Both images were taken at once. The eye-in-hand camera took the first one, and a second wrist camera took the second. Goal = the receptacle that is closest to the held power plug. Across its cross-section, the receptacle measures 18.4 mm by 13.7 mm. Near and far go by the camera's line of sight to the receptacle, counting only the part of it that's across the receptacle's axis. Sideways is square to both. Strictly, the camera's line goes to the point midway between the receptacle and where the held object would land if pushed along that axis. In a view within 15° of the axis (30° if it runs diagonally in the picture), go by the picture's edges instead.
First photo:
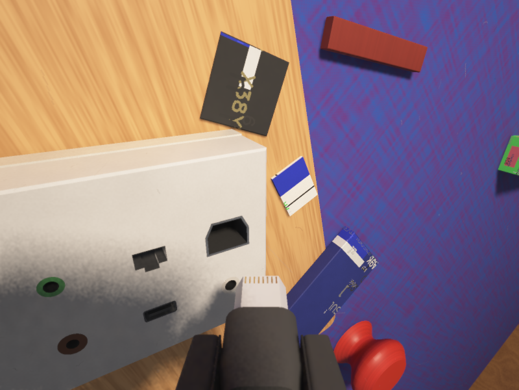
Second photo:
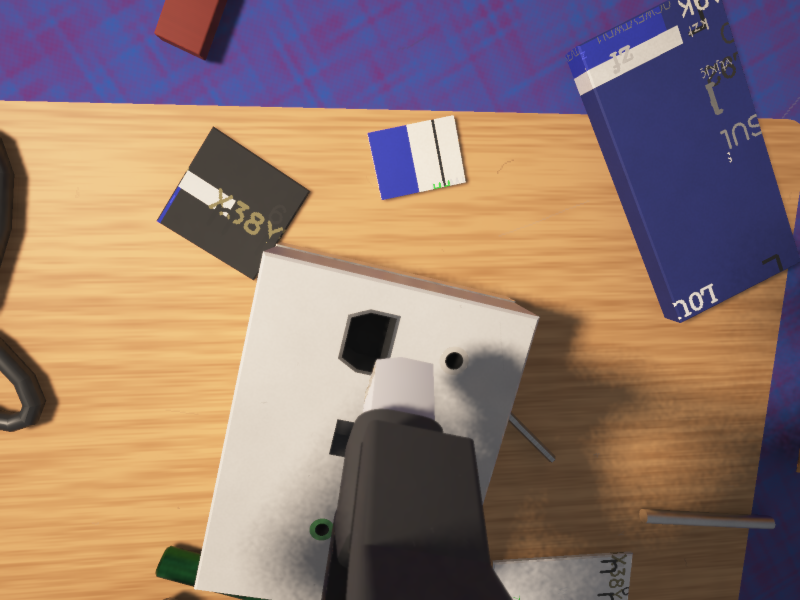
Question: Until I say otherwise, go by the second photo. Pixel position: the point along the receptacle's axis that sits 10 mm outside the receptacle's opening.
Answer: (369, 351)
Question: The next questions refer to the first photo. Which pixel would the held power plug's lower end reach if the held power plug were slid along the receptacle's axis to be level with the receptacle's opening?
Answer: (228, 247)
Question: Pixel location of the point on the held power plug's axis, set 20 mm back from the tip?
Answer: (260, 336)
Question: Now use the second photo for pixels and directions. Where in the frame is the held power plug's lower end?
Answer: (396, 381)
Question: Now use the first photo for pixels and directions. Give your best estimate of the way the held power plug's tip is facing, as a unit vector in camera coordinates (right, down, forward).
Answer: [0.00, -0.42, 0.91]
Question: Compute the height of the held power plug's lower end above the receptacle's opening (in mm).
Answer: 30
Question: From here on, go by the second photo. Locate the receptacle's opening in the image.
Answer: (368, 342)
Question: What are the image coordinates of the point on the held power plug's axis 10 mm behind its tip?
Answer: (394, 415)
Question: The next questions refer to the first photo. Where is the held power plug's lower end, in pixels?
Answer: (260, 289)
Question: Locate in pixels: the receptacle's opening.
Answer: (227, 235)
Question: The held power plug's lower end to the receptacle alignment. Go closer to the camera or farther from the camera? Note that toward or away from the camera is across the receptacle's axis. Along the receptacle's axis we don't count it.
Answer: closer
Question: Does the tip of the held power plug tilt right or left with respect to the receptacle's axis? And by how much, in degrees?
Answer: 25° right
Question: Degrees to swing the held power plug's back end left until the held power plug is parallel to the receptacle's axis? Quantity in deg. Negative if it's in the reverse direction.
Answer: -25
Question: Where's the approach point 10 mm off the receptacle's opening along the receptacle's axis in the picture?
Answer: (237, 247)
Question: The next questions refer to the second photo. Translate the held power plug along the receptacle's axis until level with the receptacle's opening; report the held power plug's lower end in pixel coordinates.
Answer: (388, 347)
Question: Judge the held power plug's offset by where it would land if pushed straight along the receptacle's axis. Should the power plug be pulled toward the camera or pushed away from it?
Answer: pulled
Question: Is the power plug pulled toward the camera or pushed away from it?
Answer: pushed
